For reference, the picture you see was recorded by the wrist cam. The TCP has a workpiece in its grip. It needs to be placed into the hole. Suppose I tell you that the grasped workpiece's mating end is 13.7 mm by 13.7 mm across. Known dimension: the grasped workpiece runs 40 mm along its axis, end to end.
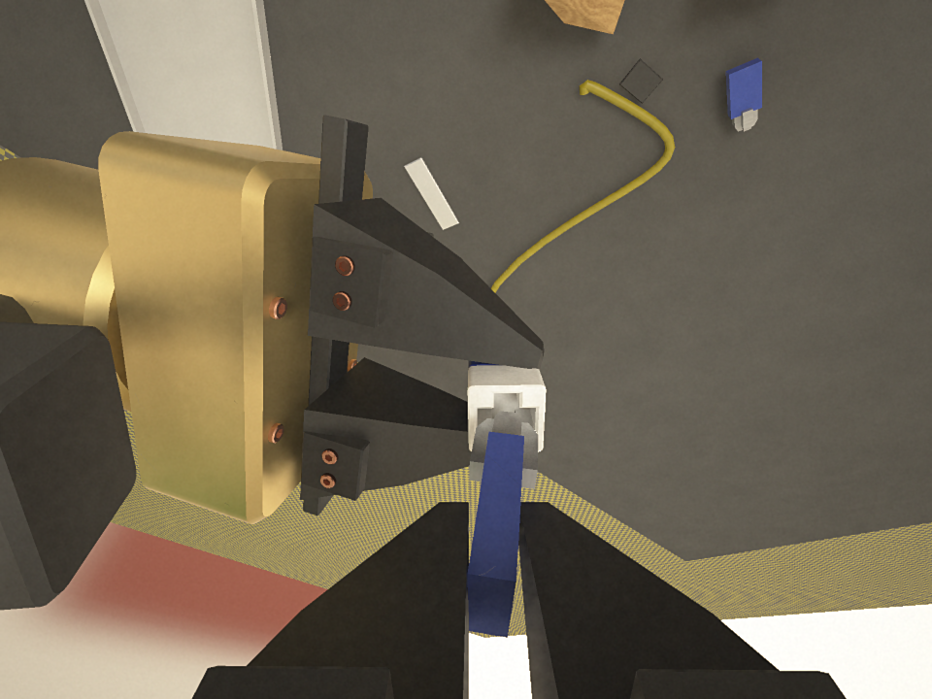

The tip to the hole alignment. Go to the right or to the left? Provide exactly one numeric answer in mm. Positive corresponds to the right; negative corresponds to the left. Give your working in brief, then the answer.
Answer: Tip at (507, 427), hole at (506, 420)
Gap along the axis ≈ 3.0 mm
Pushed straight in, it lands at (506, 420)
Its miss has a component of 0.1 px to the right
Scale that way ≈ 4.22 px/mm
Offset = 0.1 / 4.22 = 0.0 mm
Final answer: 0.0
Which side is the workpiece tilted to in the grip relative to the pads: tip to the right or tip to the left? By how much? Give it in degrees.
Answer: 8 degrees right
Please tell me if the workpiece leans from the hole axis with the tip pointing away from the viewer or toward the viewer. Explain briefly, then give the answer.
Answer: If it were straight, the workpiece would be seen about 31° from end-on
It's seen about 44° from end-on
Its rear end leans 44 - 31 = 13° away from the viewer, so its tip points toward the viewer
Final answer: Toward
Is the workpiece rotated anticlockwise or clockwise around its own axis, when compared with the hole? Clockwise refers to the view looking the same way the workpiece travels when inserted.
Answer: Clockwise
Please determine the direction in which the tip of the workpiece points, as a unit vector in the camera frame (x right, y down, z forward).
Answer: [0.16, -0.55, 0.82]
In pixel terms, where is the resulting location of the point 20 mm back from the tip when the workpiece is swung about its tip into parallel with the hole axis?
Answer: (515, 482)
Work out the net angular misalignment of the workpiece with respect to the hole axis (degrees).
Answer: 15
